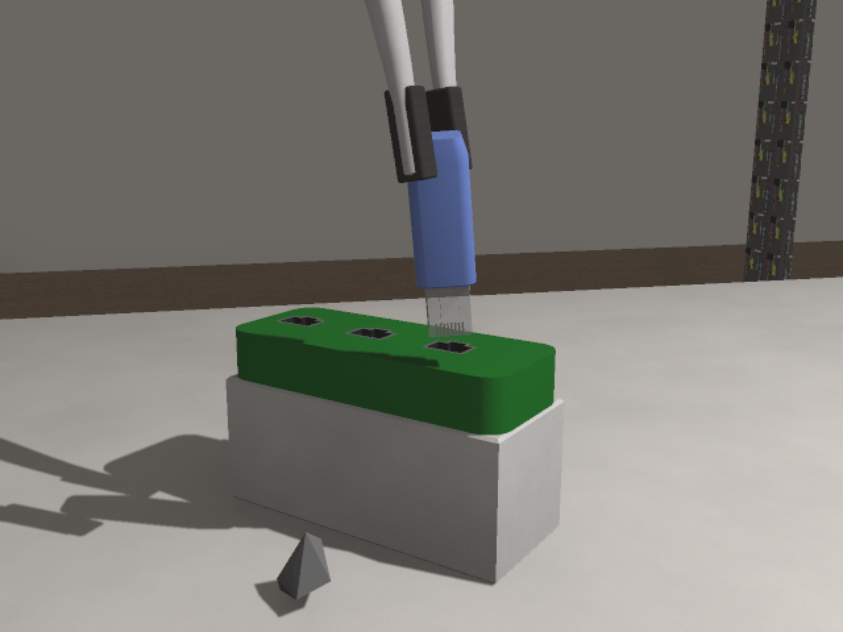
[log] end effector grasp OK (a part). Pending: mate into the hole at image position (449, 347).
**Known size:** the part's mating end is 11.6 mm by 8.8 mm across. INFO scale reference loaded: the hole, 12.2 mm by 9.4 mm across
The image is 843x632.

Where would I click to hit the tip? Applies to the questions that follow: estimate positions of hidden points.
(450,331)

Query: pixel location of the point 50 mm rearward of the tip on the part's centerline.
(436,148)

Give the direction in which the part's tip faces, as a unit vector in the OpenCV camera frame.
[0.08, 0.93, 0.37]

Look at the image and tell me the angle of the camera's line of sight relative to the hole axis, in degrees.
75°

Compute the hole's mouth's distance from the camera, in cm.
26.0 cm

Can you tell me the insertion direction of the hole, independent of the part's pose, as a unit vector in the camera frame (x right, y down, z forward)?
[0.00, 0.98, 0.22]

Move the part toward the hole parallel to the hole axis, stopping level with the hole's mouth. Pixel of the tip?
(450,367)

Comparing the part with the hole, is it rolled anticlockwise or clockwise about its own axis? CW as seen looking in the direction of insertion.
anticlockwise

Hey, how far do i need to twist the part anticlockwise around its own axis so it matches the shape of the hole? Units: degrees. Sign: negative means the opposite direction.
-31

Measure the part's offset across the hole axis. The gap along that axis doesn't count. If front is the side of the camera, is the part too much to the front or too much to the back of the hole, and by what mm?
Too much to the front, 20.1 mm.

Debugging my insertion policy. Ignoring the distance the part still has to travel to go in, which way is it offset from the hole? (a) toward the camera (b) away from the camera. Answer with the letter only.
a

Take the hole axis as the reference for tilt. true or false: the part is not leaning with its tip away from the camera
false
